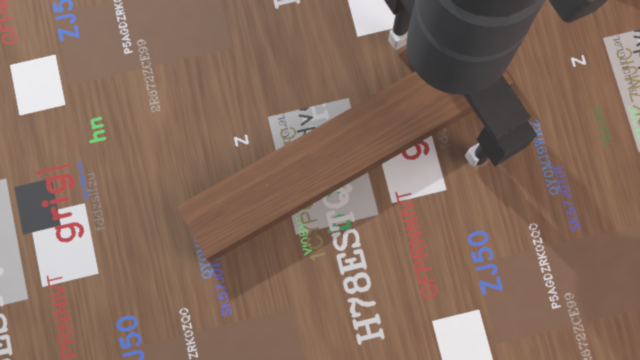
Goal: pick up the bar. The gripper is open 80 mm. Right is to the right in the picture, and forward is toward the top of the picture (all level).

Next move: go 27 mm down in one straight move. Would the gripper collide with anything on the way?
Yes.
